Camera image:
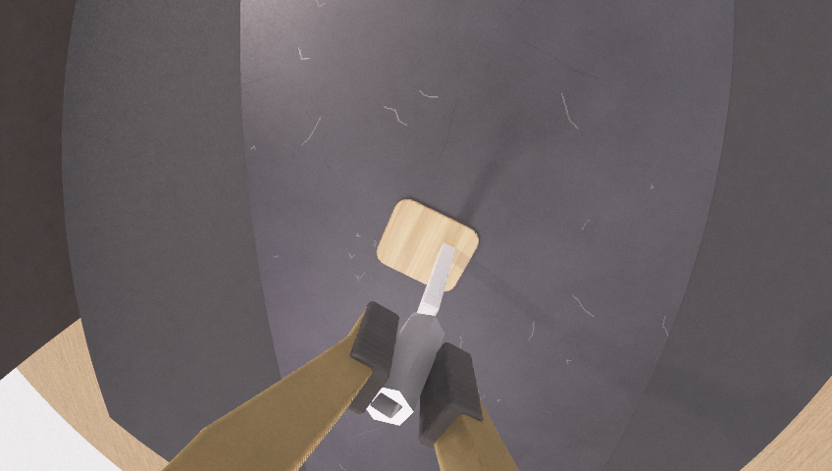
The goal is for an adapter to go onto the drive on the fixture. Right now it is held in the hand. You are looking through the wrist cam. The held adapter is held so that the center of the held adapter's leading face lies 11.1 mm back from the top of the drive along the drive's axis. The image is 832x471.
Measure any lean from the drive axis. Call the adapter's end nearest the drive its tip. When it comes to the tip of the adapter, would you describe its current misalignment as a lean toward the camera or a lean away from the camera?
Away

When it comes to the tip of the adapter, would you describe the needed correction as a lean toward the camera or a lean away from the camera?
Toward

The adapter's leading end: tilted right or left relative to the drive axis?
Right

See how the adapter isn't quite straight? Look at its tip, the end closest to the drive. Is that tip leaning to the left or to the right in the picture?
Right

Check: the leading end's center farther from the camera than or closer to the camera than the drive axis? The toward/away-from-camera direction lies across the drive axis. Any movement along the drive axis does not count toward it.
Closer

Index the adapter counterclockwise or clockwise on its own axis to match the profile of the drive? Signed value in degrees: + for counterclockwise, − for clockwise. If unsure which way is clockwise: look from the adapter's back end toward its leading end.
+7
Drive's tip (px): (427, 313)
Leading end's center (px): (423, 329)
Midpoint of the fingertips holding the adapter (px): (410, 346)
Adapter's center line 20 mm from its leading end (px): (406, 365)
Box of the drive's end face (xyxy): [417, 304, 436, 321]
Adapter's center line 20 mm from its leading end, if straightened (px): (410, 369)
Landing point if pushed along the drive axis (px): (429, 311)
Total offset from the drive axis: 1.2 mm
